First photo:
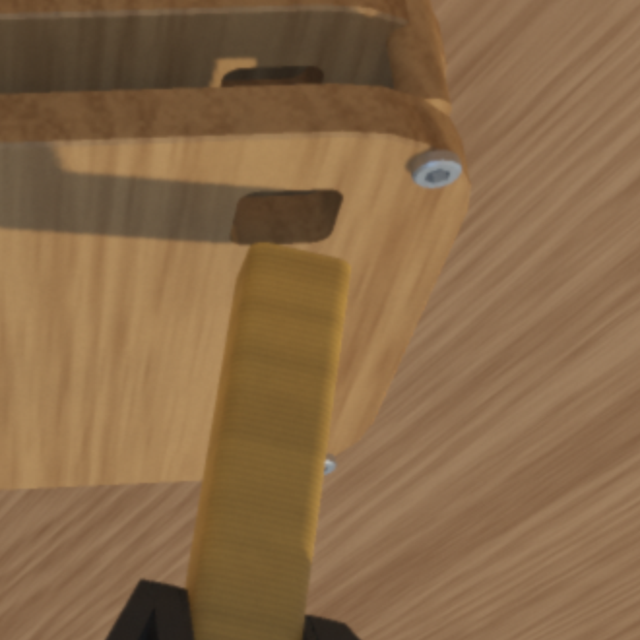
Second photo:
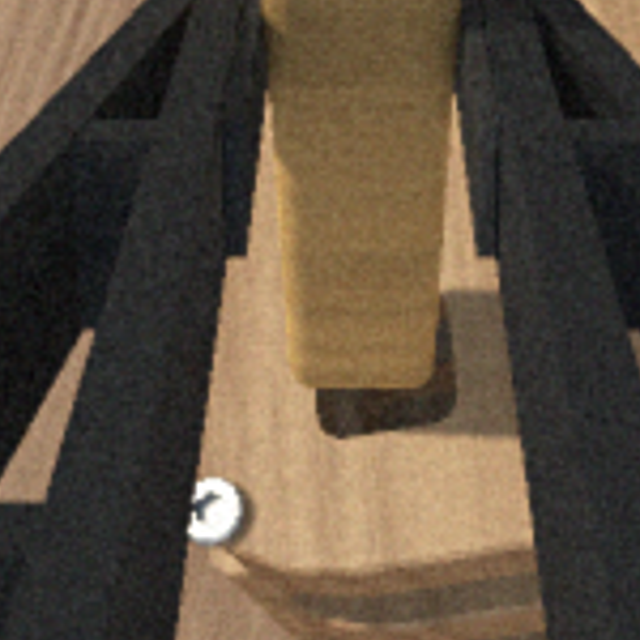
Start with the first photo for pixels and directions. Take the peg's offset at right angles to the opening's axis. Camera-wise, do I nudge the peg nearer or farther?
nearer
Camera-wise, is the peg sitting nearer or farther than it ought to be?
farther
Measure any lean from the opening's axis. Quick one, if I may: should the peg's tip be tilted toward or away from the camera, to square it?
Toward
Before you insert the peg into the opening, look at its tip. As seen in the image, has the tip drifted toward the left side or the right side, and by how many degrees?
The right side, 14 degrees
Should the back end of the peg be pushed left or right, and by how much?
Right, 14°
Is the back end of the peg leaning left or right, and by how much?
Left, 14°
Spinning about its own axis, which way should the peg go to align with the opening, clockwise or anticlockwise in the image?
It should go anticlockwise.
